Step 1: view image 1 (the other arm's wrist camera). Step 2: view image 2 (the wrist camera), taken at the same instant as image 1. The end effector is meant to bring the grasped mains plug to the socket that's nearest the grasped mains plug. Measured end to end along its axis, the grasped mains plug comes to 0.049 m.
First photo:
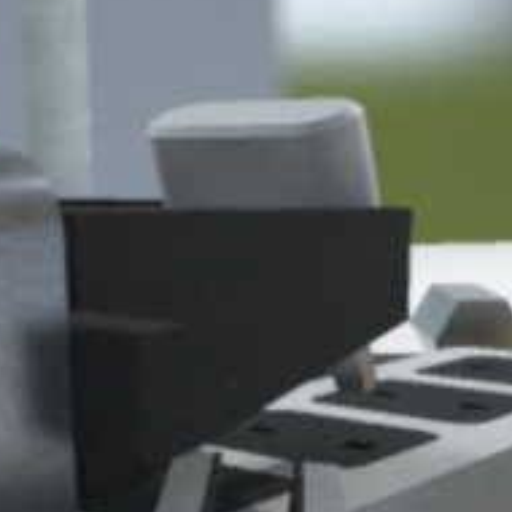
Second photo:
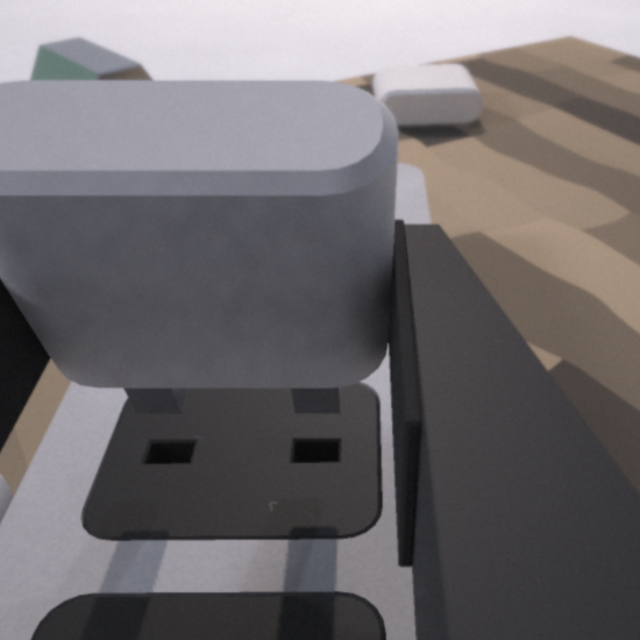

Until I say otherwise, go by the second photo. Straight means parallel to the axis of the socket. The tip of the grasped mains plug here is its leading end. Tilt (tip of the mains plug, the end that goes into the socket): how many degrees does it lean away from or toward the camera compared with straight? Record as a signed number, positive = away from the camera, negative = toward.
20°

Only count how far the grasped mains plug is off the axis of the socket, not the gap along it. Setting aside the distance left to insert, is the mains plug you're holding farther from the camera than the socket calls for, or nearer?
Nearer

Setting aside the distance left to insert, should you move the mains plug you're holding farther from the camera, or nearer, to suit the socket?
Farther

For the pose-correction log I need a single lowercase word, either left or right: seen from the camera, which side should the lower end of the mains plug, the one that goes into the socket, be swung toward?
left

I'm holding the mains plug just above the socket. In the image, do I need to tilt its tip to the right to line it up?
No
